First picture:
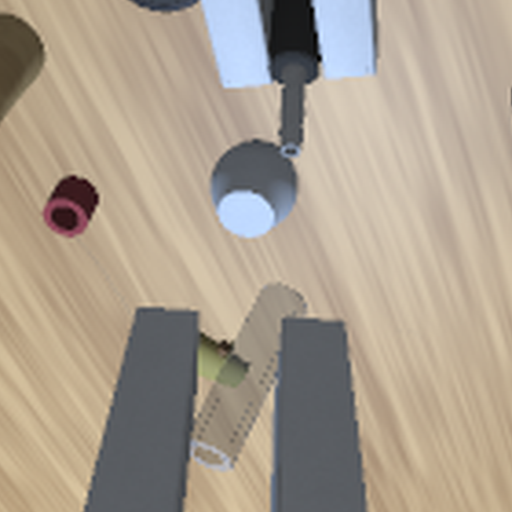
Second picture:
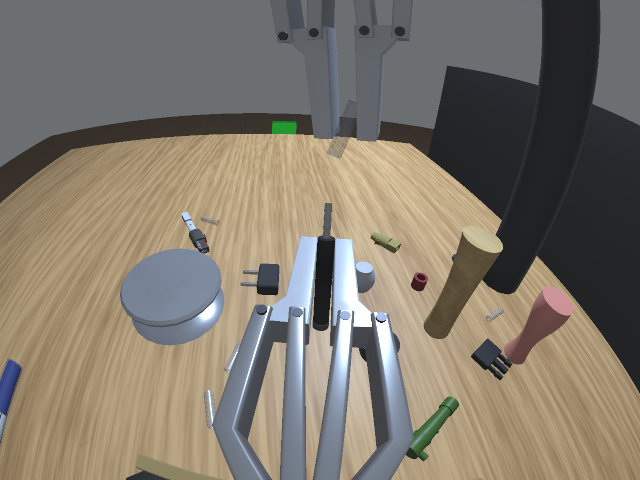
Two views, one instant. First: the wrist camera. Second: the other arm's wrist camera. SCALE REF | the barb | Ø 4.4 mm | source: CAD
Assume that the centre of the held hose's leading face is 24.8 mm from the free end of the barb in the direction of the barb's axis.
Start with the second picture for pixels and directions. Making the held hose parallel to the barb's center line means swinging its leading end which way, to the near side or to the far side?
near side
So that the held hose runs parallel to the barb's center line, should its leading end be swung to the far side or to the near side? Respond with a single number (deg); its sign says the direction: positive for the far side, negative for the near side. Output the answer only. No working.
-8
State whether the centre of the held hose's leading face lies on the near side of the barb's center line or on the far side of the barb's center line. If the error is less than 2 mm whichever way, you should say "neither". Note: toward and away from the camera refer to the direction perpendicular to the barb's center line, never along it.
far side
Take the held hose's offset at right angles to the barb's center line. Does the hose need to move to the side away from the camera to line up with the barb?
No
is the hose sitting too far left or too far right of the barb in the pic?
too far right
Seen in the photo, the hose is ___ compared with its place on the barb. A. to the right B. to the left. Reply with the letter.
A
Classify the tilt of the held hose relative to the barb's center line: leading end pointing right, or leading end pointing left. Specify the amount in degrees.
left, 18 deg
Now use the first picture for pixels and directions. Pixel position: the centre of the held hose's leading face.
(284, 298)
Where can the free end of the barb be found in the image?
(290, 151)
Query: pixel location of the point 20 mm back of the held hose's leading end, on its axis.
(235, 398)
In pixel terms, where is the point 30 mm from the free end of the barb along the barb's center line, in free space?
(283, 305)
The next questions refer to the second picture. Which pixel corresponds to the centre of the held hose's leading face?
(333, 155)
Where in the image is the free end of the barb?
(328, 203)
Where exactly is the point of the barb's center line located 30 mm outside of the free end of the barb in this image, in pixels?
(332, 145)
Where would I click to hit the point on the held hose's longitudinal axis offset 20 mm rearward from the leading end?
(348, 121)
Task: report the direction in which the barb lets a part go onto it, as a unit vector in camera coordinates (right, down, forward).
[-0.06, 0.96, 0.28]
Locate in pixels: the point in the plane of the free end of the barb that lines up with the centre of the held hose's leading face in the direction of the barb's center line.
(330, 201)
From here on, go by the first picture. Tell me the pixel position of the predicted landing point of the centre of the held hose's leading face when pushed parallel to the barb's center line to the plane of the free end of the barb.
(290, 175)
